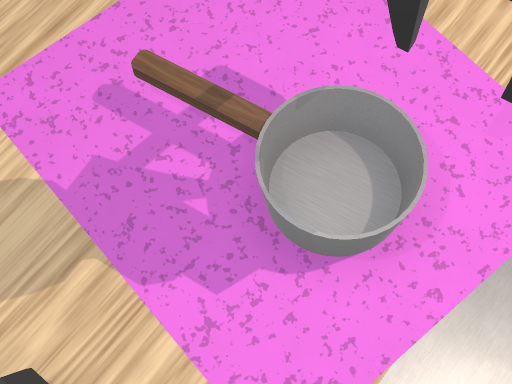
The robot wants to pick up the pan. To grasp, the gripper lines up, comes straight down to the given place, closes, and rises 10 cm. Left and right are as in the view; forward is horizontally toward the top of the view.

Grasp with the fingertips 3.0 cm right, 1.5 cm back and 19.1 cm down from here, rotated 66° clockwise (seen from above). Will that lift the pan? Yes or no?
No
